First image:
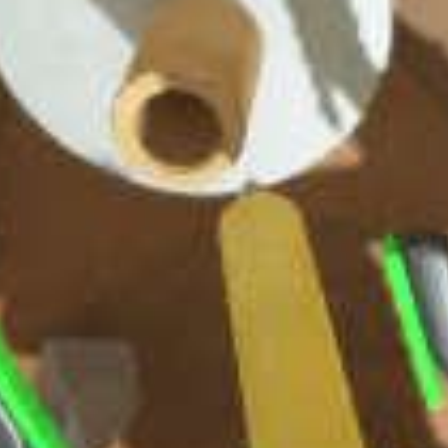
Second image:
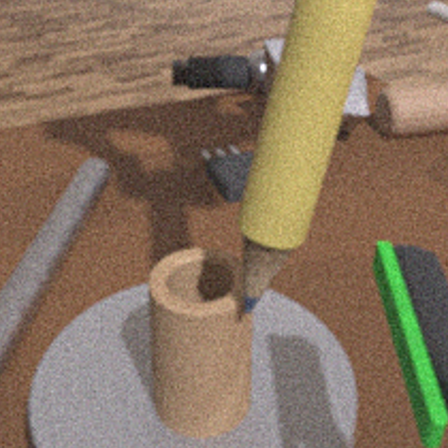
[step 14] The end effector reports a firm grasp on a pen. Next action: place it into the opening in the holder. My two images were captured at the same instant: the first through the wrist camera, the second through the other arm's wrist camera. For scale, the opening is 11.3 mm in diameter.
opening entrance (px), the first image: [177, 131]
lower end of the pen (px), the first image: [250, 180]
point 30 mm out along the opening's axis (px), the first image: [134, 261]
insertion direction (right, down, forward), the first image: [0.01, -0.63, 0.78]
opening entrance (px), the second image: [200, 277]
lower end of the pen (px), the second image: [247, 311]
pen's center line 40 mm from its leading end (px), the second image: [315, 71]
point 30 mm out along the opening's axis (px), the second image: [198, 112]
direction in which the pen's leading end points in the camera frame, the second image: [-0.22, 0.93, 0.30]
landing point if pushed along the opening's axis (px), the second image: [247, 313]
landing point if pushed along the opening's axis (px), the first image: [251, 179]

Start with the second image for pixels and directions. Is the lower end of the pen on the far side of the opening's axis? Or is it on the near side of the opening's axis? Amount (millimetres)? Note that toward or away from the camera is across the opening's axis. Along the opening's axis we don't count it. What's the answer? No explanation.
near side, 9 mm

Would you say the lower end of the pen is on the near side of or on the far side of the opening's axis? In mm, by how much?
near side, 9 mm

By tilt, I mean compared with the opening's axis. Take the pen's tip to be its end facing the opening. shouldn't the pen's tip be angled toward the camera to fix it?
no

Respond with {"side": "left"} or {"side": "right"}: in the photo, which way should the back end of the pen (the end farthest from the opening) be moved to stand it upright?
{"side": "left"}

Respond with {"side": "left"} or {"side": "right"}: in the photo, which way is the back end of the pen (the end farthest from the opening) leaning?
{"side": "right"}

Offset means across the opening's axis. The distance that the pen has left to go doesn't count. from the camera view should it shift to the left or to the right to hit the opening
to the left

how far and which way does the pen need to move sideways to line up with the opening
7 mm left
